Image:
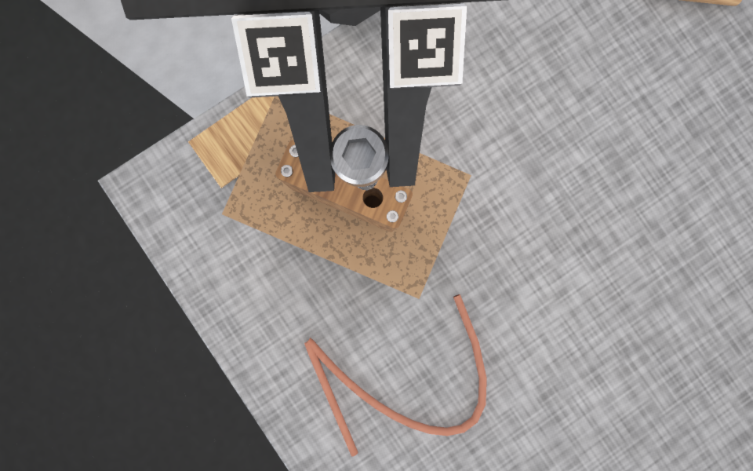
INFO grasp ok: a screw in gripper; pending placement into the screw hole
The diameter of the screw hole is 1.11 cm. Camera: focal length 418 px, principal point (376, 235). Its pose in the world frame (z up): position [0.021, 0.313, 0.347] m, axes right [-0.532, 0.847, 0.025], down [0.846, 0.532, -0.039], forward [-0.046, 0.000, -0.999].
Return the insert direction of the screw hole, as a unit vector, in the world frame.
[0.00, 0.00, -1.00]
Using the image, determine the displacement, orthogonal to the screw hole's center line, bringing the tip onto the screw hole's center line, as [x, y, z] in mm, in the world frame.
[-2.3, 3.0, 0.0]
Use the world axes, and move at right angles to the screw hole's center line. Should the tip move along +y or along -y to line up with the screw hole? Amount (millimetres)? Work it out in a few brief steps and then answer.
Move right ≈ 3.8 mm, along [-0.53, 0.85, 0.00]
Move toward the bottom of the picture ≈ -0.3 mm, along [0.85, 0.53, 0.00]
y: 3.8 × 0.85 + -0.3 × 0.53 = 3.1 mm
=> +y, 3.1 mm
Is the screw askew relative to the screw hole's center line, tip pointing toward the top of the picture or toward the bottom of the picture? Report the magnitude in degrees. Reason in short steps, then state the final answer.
Tip at (365, 177)
50 mm back along its center line: (359, 156)
If it were straight, that would be at (365, 144)
The difference has a component of 11.9 px toward the bottom of the picture
At about 3.7 px/mm, that's 11.9 / 3.7 = 3.2 mm
Its top leans asin(3.2 / 50) = 4° that way, so its tip points toward the top of the picture
=> up, 4°
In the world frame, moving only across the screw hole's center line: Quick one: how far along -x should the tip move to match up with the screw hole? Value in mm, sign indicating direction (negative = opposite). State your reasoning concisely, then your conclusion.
Move right ≈ 3.8 mm, along [-0.53, 0.85, 0.00]
Move toward the bottom of the picture ≈ -0.3 mm, along [0.85, 0.53, 0.00]
x: 3.8 × -0.53 + -0.3 × 0.85 = -2.3 mm
=> 2.3
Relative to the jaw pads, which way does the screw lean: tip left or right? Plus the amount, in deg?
right, 2°
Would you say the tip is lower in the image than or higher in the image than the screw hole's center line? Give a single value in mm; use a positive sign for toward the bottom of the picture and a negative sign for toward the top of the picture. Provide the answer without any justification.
0.3
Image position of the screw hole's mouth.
(372, 197)
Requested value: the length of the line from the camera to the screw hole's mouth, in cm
22.6 cm
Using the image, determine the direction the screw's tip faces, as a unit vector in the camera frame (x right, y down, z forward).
[0.01, -0.03, 1.00]
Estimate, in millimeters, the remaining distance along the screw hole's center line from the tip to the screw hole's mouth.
Can't tell exactly when looking along the axis: roughly 58 to 82 mm. A side view would settle it.
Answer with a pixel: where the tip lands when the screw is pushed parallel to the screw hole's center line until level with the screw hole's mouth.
(365, 198)
